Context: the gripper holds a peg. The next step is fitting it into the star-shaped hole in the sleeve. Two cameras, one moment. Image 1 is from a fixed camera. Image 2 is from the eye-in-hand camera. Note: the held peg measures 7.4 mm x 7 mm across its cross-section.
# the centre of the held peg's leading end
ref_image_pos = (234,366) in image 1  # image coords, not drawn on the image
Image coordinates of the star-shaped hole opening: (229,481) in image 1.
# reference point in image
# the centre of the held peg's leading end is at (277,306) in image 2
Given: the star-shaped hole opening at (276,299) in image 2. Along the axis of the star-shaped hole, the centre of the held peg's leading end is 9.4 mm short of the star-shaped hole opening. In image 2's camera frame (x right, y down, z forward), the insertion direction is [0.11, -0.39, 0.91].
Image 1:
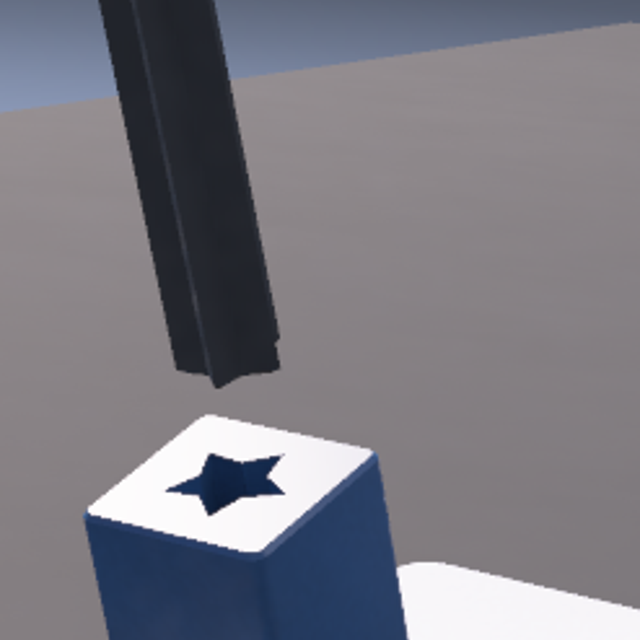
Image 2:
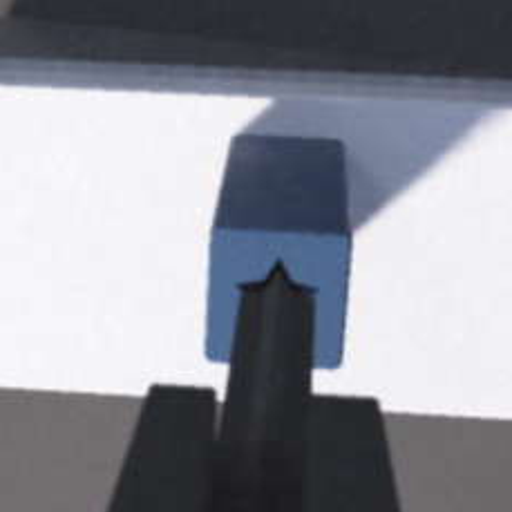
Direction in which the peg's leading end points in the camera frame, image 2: [0.12, -0.42, 0.90]
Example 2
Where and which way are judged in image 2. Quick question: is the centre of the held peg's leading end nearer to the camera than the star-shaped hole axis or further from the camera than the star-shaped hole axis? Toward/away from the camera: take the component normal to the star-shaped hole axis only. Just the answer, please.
Nearer
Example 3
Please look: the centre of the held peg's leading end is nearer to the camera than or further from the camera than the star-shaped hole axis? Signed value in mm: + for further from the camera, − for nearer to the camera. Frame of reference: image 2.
-2.4
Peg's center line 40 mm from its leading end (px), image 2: (259,488)
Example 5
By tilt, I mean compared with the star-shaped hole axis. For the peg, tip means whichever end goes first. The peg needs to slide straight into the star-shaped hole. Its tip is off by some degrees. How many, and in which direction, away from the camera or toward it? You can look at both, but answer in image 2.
1.8 degrees, toward the camera.
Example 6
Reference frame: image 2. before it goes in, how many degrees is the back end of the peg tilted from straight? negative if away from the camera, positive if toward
-1.8°
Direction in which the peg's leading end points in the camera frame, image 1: [0.20, 0.89, 0.40]
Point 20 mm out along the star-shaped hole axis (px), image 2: (272,366)
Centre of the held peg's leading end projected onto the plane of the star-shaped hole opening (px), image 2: (279,278)
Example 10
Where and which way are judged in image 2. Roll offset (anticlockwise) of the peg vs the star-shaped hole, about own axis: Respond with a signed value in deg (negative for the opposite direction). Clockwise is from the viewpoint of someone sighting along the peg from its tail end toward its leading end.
0.0
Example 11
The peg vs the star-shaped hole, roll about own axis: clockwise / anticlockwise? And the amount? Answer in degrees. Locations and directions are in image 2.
0.0°
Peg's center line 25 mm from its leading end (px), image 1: (164,16)
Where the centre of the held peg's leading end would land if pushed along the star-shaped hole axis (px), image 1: (257,488)
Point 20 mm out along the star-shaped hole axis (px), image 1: (180,217)
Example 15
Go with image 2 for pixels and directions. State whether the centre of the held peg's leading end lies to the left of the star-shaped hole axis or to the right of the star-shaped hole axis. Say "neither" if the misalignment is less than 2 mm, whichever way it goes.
neither
